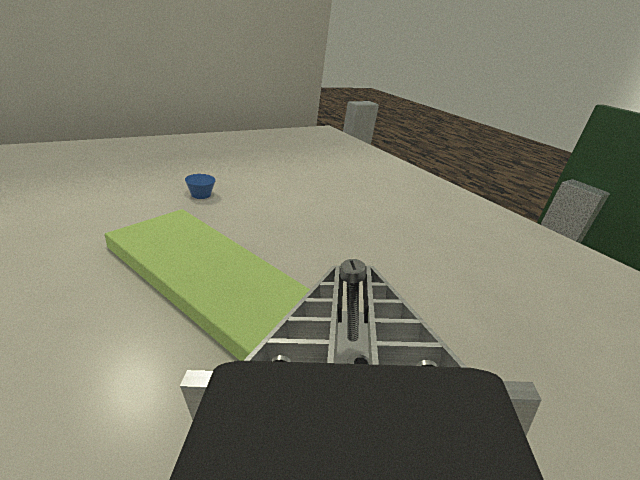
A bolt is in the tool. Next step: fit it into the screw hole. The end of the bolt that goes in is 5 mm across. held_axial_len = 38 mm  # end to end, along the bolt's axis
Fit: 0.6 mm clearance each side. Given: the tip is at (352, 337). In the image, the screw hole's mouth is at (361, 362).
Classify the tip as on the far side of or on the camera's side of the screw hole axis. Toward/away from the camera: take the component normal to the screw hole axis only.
Far side

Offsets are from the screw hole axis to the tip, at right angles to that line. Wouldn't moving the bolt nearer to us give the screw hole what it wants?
Yes

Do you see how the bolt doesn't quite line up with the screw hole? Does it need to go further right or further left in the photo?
It needs to go further right.

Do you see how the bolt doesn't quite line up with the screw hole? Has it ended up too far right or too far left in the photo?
It's ended up too far left.

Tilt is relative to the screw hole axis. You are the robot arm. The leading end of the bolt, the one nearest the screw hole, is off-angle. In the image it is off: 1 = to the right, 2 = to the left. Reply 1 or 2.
1

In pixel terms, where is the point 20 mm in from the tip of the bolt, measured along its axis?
(352, 301)

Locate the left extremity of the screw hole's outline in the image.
(354, 359)

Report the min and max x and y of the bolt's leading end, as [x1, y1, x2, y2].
[347, 333, 358, 342]

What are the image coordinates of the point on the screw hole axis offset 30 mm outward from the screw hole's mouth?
(376, 308)

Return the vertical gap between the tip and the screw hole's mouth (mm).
6.3

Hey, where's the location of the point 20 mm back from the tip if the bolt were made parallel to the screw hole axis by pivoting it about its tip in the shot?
(361, 302)

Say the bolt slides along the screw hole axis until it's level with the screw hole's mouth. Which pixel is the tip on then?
(350, 348)
